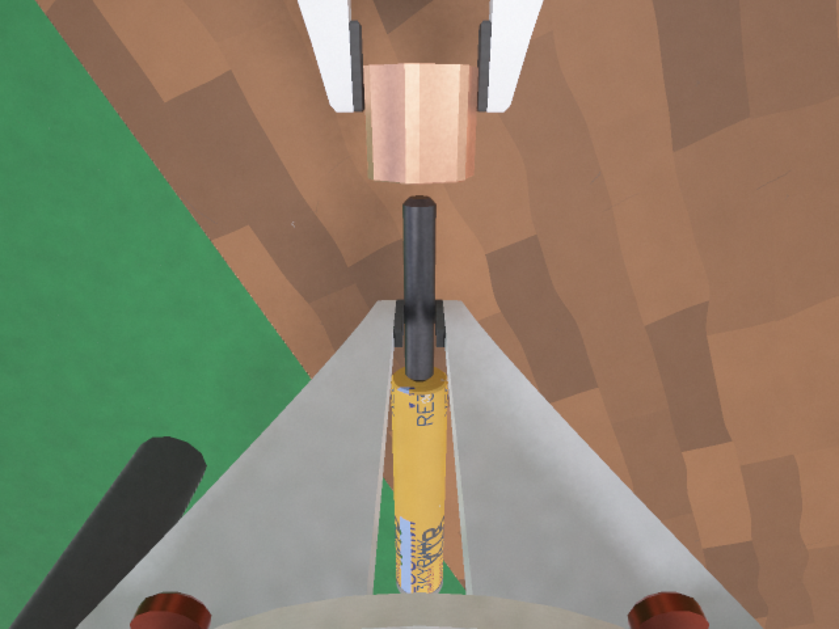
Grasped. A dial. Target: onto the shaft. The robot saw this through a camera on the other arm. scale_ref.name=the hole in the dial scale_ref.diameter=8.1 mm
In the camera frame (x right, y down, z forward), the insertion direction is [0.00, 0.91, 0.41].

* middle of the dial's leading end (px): (419, 176)
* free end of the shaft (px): (419, 197)
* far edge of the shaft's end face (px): (419, 195)
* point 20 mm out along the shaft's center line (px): (419, 101)
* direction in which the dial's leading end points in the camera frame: [0.00, 0.91, 0.41]
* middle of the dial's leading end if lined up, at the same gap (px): (419, 176)
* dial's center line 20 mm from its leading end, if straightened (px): (419, 77)
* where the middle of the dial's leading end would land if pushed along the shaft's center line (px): (419, 197)

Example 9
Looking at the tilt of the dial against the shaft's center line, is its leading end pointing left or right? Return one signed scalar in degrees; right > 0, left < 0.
0
